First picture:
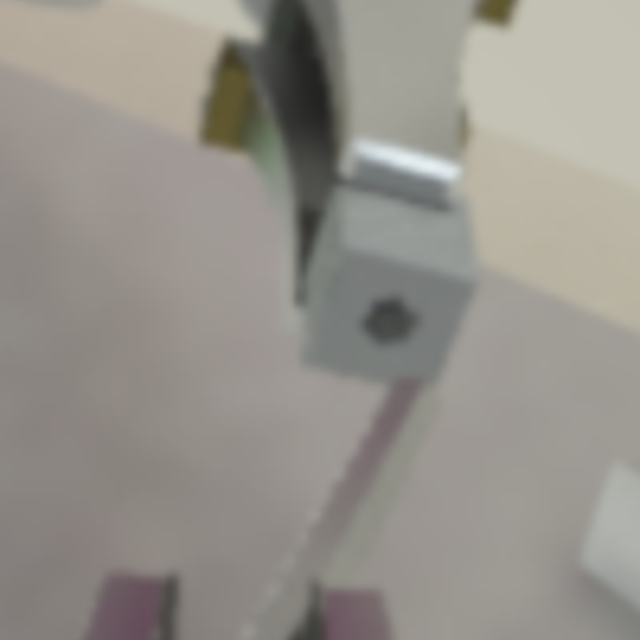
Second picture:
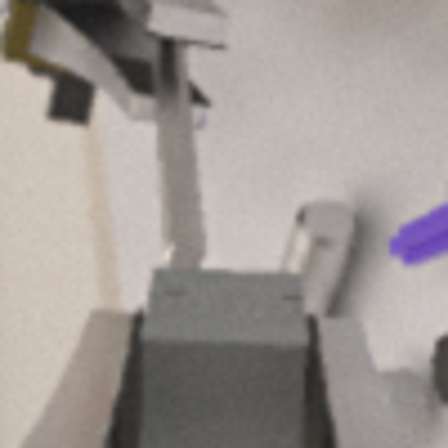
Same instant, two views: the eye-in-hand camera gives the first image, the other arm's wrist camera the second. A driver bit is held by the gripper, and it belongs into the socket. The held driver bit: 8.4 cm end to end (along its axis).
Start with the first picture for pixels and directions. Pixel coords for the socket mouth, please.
(389, 324)

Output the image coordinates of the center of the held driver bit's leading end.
(413, 400)

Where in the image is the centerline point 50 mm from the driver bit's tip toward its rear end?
(300, 610)

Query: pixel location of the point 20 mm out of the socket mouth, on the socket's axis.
(394, 409)

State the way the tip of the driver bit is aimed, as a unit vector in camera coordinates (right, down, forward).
[0.26, -0.35, 0.90]

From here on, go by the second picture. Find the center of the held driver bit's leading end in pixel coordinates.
(185, 258)

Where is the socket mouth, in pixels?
(225, 331)

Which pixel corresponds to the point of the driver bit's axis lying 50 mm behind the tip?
(172, 103)

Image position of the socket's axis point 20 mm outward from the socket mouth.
(227, 278)

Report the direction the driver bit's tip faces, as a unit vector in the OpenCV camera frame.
[0.11, 0.53, -0.84]

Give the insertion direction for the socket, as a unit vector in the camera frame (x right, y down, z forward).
[0.02, 0.26, -0.97]

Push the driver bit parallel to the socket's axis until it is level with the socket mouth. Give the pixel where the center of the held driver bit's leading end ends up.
(176, 328)

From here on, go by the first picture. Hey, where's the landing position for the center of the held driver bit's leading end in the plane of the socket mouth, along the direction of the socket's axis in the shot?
(404, 282)

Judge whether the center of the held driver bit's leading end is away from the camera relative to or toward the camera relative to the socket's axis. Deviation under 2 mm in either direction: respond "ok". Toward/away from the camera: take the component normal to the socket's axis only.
Toward

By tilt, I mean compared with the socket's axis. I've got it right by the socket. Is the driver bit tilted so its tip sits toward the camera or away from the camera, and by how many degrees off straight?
Tip away from the camera, 12°

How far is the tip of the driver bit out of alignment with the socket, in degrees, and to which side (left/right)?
14 degrees, right

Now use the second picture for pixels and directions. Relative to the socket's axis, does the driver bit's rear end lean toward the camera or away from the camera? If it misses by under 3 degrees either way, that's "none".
Toward

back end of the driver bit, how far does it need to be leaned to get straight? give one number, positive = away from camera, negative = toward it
+17°
